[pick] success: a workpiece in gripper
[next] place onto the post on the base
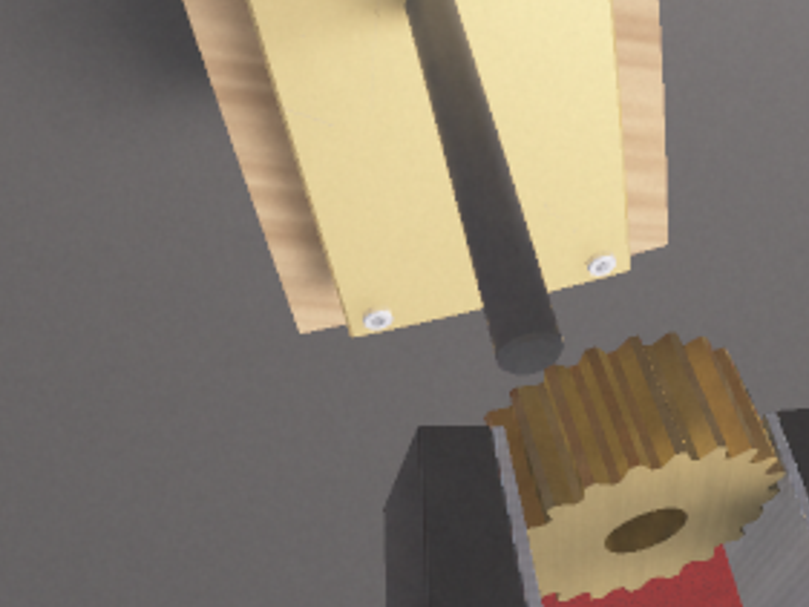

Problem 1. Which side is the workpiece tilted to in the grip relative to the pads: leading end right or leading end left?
left
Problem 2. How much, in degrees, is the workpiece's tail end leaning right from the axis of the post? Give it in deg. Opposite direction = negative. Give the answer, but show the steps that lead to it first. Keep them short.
Leading end at (605, 420)
10 mm back along its center line: (637, 508)
If it were straight, that would be at (632, 508)
The difference has a component of 5.5 px right
At about 11.47 px/mm, that's 5.5 / 11.47 = 0.5 mm
Its tail end leans asin(0.5 / 10) = 3° that way, so its leading end points left
Answer: +3
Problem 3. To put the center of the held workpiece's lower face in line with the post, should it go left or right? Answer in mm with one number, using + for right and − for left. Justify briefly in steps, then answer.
Leading end at (605, 420), post at (531, 357)
Gap along the axis ≈ 11.9 mm
Pushed straight on, it lands at (575, 324)
Its miss has a component of 51.8 px right
Scale that way ≈ 10.08 px/mm
Offset = 51.8 / 10.08 = 5.1 mm
Answer: -5.1
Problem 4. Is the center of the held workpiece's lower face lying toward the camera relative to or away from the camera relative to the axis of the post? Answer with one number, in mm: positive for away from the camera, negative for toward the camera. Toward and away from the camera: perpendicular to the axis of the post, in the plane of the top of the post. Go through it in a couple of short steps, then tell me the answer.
Leading end at (605, 420), post at (531, 357)
Gap along the axis ≈ 11.9 mm
Pushed straight on, it lands at (575, 324)
Its miss has a component of 18.1 px toward the camera
Scale that way ≈ 5.64 px/mm
Offset = 18.1 / 5.64 = 3.2 mm
Answer: -3.2
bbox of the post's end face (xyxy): [503, 339, 559, 375]
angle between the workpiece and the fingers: 4°
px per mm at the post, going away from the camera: 5.5
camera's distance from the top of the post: 13.0 cm
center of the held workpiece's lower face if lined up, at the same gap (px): (557, 453)
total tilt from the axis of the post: 3°
